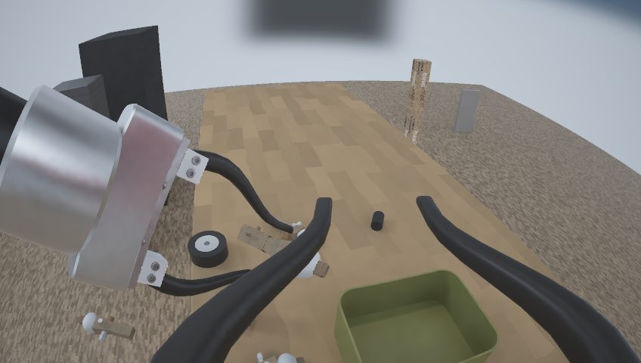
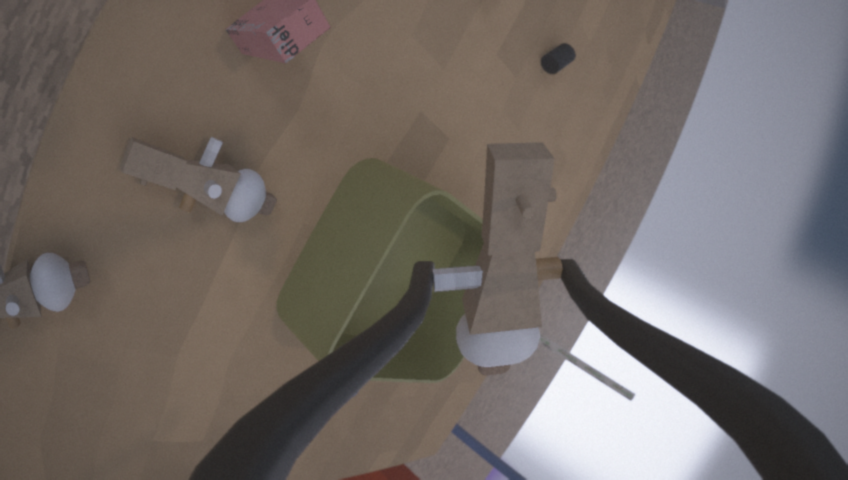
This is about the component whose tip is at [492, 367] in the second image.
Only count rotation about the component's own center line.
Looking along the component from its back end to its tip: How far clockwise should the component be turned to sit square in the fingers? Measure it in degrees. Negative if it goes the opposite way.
+8
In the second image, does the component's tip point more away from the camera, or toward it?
Away
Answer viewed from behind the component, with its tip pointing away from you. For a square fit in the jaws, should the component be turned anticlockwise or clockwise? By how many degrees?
8° clockwise
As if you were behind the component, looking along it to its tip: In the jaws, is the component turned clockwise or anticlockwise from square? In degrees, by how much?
8° anticlockwise
